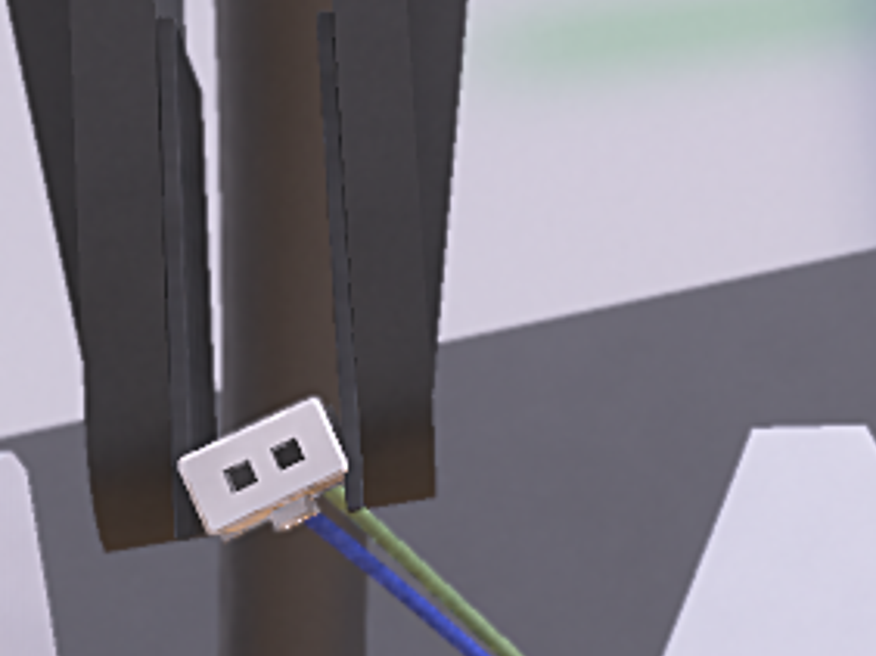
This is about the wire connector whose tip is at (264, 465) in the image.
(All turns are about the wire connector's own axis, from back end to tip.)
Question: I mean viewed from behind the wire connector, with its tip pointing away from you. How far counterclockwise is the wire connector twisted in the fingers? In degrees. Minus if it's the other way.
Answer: -19
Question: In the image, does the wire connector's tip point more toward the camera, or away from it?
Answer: Toward
